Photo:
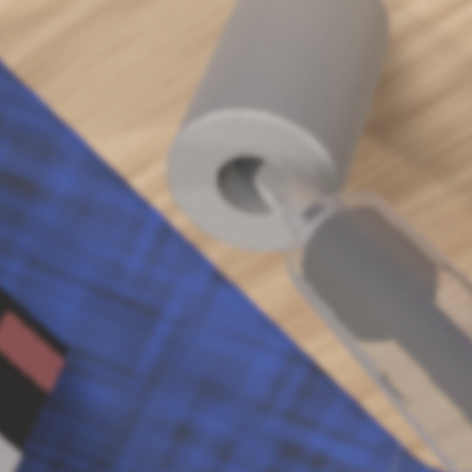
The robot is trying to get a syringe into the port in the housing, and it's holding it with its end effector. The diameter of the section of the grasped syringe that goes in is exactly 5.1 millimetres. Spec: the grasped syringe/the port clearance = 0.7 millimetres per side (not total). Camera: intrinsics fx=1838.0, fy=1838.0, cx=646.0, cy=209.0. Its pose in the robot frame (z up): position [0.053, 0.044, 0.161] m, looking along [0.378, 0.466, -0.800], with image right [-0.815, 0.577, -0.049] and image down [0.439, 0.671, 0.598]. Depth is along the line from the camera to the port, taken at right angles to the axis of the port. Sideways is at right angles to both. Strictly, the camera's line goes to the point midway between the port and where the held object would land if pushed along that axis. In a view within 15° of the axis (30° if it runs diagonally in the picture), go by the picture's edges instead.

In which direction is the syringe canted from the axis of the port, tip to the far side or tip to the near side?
Far side
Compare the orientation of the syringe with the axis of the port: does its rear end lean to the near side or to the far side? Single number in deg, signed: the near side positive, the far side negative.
27
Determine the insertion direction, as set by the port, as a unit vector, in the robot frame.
[0.00, 0.00, -1.00]
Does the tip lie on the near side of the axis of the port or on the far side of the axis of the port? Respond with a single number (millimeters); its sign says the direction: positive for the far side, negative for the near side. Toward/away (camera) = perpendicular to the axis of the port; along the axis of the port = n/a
-4.1
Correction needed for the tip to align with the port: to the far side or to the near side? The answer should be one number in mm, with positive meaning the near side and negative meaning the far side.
-4.1
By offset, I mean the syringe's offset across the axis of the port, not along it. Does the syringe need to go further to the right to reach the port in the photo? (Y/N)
N
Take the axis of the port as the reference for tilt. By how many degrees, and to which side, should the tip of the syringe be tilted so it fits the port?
20° to the right
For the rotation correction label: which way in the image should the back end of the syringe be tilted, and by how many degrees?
Left, 20°
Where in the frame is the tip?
[278, 178]
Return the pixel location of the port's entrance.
[252, 185]
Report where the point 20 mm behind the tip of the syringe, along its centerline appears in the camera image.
[349, 252]
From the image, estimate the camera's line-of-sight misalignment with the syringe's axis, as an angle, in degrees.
23
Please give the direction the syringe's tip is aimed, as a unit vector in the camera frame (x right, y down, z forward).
[-0.44, -0.30, 0.85]
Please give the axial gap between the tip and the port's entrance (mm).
3.0
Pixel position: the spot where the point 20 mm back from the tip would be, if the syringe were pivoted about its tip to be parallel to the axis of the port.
[225, 329]
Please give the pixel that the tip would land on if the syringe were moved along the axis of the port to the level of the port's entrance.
[286, 158]
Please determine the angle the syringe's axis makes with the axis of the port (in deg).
34
